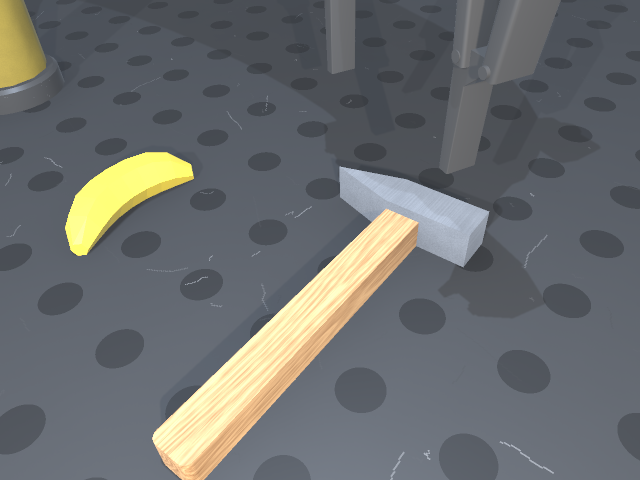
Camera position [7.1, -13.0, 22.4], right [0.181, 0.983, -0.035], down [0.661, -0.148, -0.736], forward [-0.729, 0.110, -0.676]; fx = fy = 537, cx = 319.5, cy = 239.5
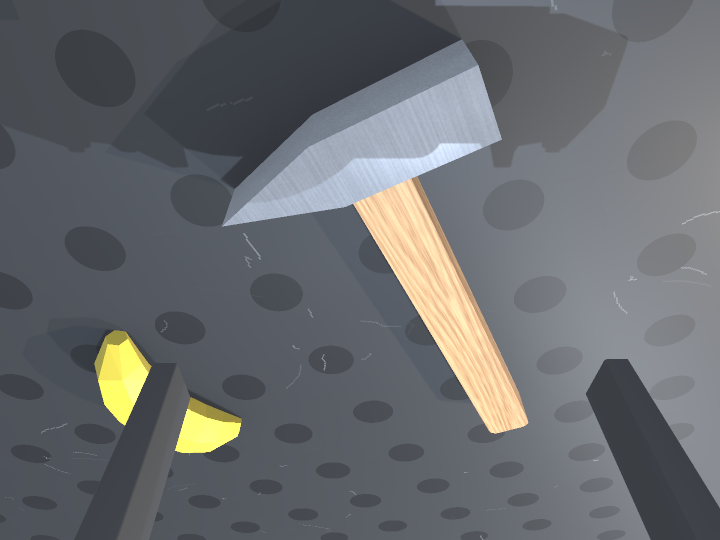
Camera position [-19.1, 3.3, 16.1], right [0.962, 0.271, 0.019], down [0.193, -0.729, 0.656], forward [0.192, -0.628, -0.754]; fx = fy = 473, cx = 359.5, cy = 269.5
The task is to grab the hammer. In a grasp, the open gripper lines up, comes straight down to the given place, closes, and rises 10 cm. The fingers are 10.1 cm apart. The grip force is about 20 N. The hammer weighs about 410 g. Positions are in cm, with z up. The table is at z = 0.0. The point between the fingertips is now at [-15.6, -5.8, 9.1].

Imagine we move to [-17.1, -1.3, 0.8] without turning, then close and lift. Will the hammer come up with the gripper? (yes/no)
no
